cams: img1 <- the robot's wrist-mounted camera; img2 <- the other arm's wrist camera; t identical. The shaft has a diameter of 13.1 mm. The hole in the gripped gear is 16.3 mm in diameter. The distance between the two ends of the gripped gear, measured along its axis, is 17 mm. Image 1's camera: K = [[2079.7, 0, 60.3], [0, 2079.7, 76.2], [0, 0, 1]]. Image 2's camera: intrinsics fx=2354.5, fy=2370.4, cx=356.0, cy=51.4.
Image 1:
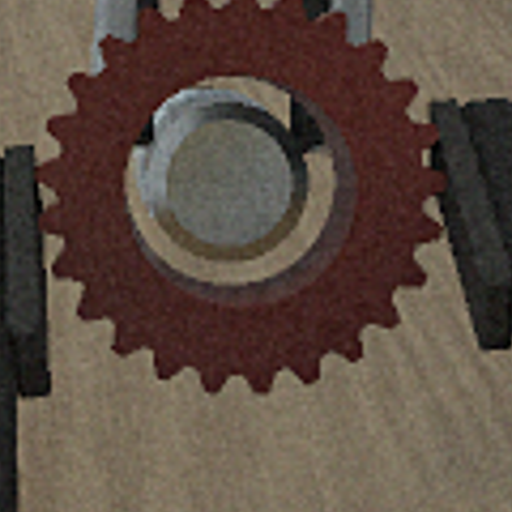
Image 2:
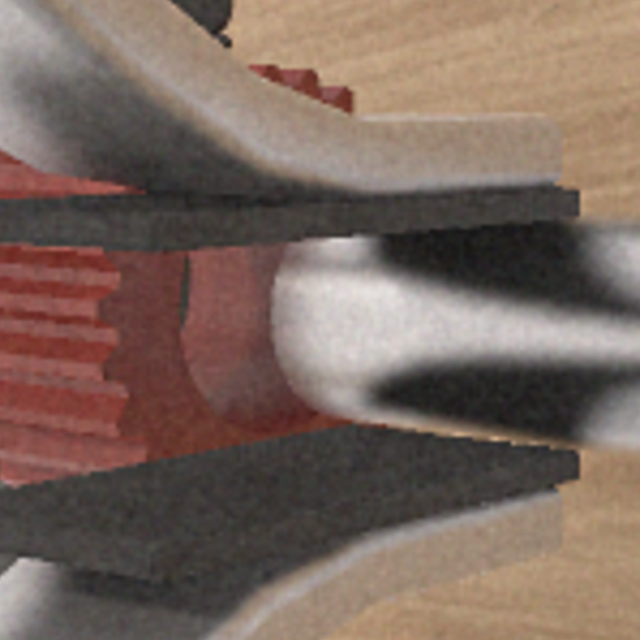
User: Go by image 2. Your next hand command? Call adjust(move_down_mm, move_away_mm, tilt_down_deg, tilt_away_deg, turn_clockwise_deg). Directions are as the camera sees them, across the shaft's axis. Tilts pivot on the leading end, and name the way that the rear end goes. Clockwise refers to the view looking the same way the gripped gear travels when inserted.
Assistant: adjust(0.0, 0.4, 0, 0, 0)

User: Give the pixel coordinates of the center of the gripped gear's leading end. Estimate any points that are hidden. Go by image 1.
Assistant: (230, 180)

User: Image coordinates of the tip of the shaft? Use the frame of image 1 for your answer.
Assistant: (228, 183)

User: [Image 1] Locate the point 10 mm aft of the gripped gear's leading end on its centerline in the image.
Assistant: (235, 186)

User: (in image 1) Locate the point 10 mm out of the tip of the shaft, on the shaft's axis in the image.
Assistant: (234, 189)

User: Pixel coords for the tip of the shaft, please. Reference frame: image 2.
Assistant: (331, 306)

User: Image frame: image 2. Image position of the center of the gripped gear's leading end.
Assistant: (277, 300)

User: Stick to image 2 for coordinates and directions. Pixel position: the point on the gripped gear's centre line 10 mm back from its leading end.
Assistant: (167, 290)

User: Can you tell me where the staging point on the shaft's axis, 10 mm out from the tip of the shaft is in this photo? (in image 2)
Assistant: (217, 295)

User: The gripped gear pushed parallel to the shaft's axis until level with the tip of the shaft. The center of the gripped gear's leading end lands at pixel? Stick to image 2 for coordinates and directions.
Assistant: (326, 304)

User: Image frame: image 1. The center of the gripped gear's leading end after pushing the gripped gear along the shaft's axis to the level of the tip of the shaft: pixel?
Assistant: (227, 178)

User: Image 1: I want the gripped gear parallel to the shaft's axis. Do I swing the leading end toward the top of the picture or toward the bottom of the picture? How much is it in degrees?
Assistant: 0.0 deg
